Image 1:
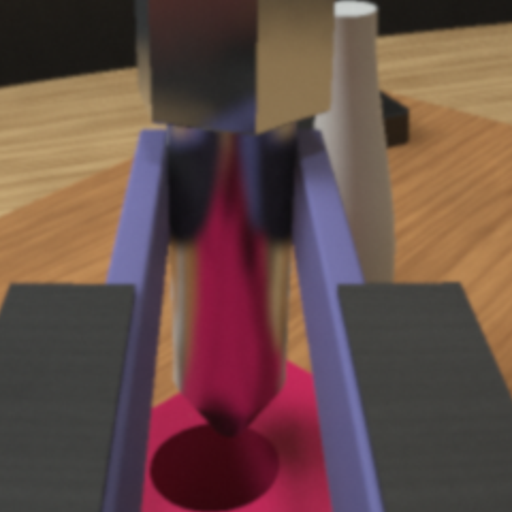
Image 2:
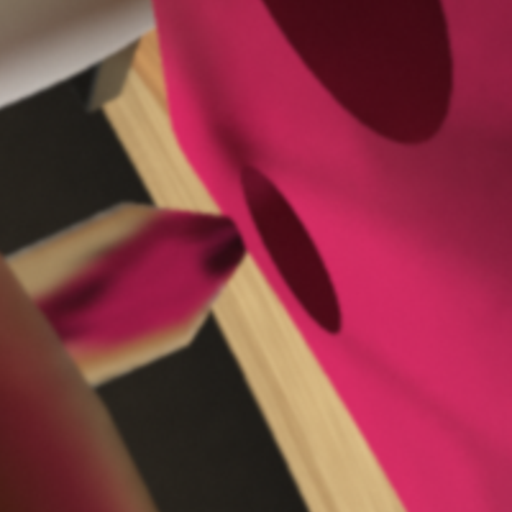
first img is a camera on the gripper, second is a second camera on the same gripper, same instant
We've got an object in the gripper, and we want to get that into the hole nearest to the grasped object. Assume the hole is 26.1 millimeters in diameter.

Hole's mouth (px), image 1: [214, 465]
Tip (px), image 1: [229, 426]
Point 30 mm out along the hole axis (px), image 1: [202, 346]
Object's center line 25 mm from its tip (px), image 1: [230, 323]
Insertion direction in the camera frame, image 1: [0.07, 0.89, 0.45]
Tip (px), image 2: [236, 235]
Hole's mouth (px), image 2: [290, 250]
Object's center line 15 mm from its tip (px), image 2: [141, 279]
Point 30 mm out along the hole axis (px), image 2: [101, 356]
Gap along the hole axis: 4.6 mm
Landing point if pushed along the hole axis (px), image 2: [264, 220]
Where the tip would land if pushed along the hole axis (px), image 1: [230, 443]

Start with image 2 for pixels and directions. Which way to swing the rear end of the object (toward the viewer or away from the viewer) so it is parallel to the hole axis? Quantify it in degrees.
0 degrees

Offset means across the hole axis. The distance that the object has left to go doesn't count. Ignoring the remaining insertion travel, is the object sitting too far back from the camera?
Yes.

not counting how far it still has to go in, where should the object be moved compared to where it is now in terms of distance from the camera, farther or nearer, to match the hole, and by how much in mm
nearer, 4.6 mm

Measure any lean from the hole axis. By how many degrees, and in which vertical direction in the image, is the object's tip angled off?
4° down

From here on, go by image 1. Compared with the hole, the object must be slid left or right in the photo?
Left

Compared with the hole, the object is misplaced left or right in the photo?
Right
